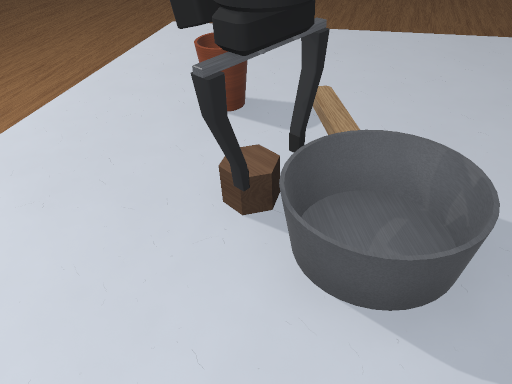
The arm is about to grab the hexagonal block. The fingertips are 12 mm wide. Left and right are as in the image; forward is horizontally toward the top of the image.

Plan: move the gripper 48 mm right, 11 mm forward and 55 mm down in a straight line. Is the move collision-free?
No
